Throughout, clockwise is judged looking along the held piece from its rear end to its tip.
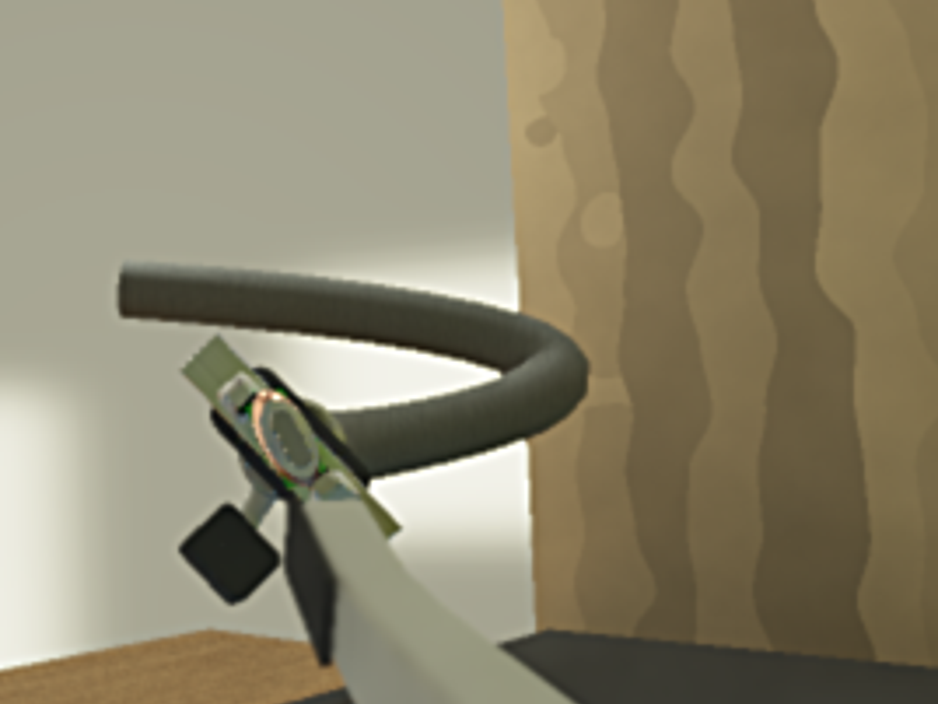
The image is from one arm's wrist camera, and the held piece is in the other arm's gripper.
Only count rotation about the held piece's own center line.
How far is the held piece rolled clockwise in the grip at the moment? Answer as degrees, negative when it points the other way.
-15
